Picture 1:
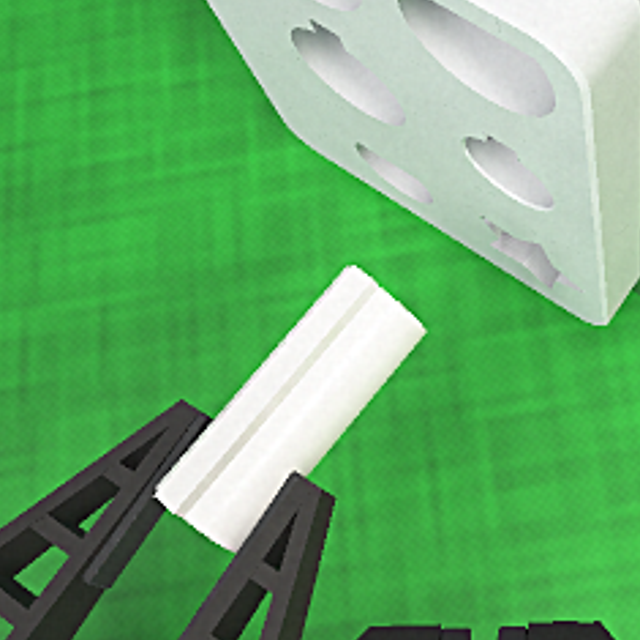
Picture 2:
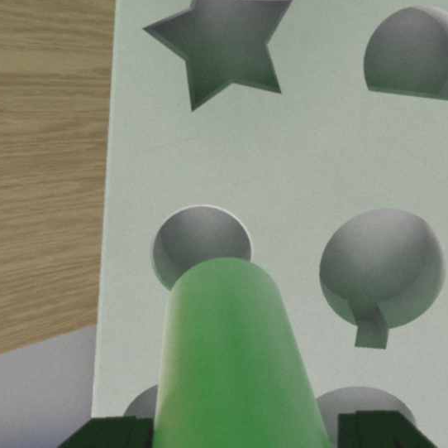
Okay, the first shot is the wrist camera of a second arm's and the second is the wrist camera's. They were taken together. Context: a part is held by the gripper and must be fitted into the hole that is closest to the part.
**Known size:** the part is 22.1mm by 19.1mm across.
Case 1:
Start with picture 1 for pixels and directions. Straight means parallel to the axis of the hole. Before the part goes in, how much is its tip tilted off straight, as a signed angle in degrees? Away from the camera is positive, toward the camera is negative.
-2°
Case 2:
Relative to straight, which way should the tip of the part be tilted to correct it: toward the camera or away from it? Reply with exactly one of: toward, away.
away
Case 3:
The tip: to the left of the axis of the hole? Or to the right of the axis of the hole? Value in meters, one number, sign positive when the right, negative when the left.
-0.0040
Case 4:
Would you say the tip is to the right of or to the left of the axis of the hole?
left
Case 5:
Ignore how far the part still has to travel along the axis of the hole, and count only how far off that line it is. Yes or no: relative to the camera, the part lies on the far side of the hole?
Yes
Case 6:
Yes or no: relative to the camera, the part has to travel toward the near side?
Yes
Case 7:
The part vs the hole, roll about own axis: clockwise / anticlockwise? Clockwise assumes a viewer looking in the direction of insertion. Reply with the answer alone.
anticlockwise
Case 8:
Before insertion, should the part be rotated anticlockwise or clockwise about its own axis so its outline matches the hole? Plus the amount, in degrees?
clockwise, 8°
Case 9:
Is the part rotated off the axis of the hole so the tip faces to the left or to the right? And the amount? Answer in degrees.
right, 3°
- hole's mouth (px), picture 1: [507, 175]
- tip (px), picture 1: [386, 299]
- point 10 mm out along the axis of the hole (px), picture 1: [477, 215]
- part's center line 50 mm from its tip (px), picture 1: [201, 518]
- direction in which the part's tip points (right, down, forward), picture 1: [0.61, -0.76, 0.23]
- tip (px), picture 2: [225, 312]
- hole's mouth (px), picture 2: [202, 254]
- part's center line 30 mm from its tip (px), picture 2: [237, 418]
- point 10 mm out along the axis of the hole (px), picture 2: [199, 271]
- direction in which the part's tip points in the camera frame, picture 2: [-0.15, -0.25, 0.96]
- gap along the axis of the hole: 0.0323 m
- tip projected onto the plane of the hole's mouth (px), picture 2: [227, 247]
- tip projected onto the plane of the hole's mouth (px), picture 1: [487, 166]
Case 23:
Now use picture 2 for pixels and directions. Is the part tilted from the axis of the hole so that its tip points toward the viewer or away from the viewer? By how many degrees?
away, 1°
